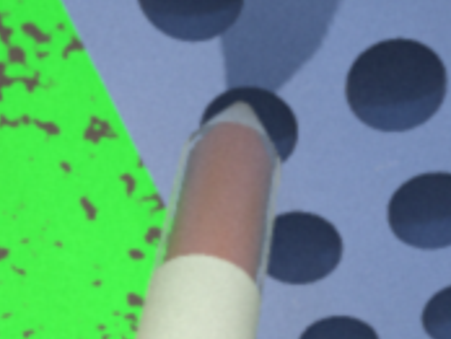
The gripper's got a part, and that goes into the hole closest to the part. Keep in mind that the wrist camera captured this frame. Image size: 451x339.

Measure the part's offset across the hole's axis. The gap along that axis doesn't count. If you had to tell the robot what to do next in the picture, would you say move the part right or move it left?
I'd say move it right.
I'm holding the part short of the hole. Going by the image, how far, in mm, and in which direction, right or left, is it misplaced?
1 mm, left
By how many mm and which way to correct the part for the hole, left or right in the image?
1 mm right
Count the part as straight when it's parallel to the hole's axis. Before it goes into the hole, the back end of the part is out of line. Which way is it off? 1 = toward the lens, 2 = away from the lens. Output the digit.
2
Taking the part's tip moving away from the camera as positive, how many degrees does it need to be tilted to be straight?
3°
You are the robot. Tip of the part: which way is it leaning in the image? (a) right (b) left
a
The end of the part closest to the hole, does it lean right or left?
It leans right.
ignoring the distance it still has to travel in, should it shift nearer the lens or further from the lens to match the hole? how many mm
further from the lens, 3 mm
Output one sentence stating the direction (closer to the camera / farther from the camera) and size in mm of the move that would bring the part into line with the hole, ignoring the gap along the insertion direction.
Move it 3 mm farther from the camera.
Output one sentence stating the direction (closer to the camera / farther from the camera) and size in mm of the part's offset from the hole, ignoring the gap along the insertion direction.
The part is 3 mm closer to the camera.
